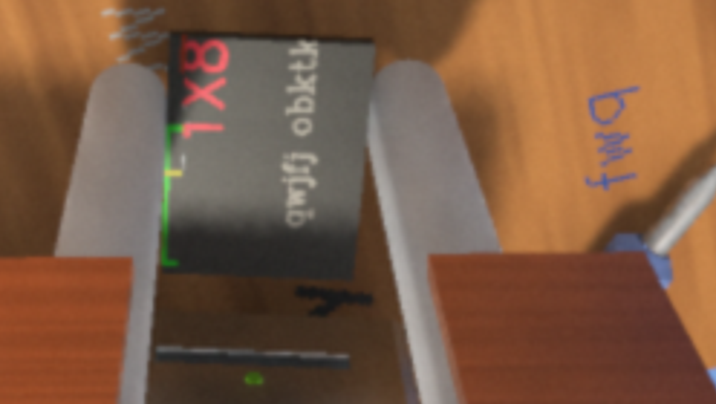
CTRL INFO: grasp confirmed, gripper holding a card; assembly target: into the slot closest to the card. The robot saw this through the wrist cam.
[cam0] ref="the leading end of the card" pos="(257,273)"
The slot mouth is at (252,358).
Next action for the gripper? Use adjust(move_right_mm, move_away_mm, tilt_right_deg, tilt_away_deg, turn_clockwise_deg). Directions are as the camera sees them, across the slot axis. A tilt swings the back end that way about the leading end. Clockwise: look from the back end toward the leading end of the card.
adjust(0.1, -2.3, 0, -2, 0)
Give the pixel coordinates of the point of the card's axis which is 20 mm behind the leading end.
(266,129)
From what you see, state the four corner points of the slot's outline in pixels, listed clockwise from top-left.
(157,348), (347,356), (348,368), (156,360)
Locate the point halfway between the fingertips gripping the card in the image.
(267,113)
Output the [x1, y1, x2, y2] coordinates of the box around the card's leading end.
[161, 265, 353, 281]
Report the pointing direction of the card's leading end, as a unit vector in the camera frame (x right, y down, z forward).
[-0.04, 0.92, 0.38]
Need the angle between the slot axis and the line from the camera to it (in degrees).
53.4°
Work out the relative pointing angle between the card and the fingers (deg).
92.4°
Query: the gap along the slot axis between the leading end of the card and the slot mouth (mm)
11.3 mm
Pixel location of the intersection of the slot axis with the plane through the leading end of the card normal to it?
(257,283)
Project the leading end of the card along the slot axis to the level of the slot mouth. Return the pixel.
(252,347)
